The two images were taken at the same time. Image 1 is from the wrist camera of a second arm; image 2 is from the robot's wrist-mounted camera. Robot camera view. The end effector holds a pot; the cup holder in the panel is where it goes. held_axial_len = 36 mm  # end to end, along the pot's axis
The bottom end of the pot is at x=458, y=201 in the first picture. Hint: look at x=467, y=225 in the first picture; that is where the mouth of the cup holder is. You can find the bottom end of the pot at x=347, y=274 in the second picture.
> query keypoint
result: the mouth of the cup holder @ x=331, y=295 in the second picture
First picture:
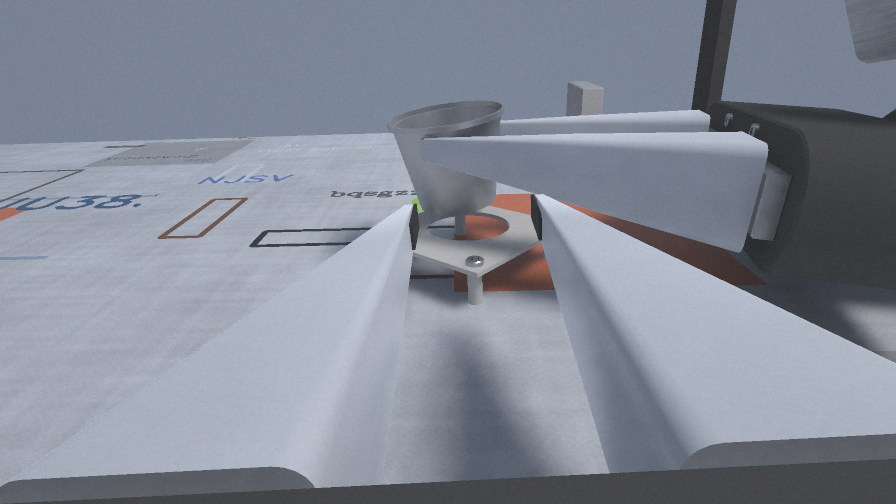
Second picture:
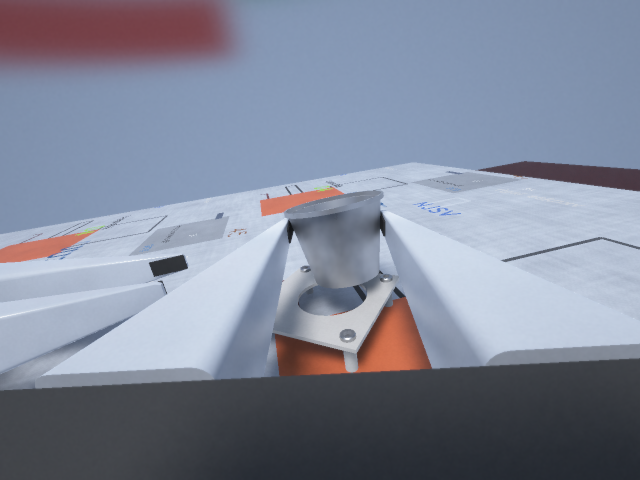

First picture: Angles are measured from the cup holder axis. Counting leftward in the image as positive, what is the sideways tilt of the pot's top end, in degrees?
7°
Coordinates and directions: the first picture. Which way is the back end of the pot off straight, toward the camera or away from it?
Toward the camera, by 3°.
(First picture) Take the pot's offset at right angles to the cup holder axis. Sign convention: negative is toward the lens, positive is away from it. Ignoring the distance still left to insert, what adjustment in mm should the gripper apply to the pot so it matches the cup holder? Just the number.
-9.6
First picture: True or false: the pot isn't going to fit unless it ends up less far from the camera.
True
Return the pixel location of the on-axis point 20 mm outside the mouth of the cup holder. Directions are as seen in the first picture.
x=466, y=177
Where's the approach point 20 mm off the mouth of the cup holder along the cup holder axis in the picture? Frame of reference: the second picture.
x=326, y=257
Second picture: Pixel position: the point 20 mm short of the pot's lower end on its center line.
x=339, y=235
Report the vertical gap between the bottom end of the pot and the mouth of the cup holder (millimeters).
7.3
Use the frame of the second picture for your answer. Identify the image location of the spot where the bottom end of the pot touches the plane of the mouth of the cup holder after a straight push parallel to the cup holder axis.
x=348, y=287
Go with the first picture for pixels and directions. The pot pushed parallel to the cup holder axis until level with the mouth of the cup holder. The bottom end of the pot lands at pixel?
x=458, y=217
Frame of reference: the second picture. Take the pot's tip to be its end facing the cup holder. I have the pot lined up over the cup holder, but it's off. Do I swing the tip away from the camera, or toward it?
Away from the camera.
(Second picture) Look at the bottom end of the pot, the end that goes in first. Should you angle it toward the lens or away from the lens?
away
